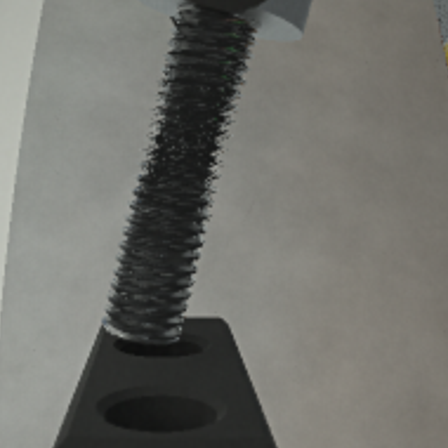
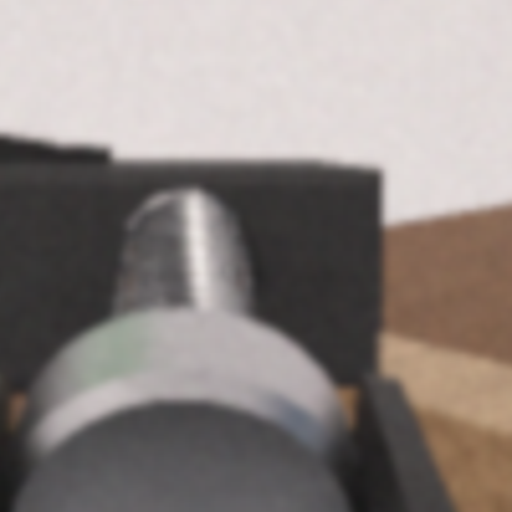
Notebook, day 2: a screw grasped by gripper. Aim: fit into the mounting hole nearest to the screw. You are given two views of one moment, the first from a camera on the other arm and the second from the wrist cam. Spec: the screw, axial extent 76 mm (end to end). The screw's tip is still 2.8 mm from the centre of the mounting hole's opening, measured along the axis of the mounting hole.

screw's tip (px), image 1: (139, 331)
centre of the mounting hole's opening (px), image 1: (162, 343)
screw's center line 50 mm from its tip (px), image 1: (203, 75)
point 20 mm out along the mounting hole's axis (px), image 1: (161, 242)
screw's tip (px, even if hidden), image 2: (184, 247)
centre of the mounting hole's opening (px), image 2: (193, 278)
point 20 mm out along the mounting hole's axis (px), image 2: (204, 296)
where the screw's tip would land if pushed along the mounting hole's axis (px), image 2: (183, 245)
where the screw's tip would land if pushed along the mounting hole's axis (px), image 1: (140, 345)

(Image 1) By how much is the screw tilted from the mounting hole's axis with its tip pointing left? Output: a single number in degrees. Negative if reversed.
13.5

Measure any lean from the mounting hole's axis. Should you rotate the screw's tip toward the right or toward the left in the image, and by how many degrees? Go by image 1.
Toward the right, 13.5°

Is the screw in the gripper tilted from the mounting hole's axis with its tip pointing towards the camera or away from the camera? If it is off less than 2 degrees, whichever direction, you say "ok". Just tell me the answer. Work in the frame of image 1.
away

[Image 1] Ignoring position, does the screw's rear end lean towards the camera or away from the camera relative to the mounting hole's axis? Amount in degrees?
towards, 3.8 degrees

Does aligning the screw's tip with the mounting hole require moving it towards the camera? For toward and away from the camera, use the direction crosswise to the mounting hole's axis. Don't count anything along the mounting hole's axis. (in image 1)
no

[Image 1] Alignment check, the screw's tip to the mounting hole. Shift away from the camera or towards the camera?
away

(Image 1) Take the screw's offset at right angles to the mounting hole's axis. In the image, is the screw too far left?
Yes

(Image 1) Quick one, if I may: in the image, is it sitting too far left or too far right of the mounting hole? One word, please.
left
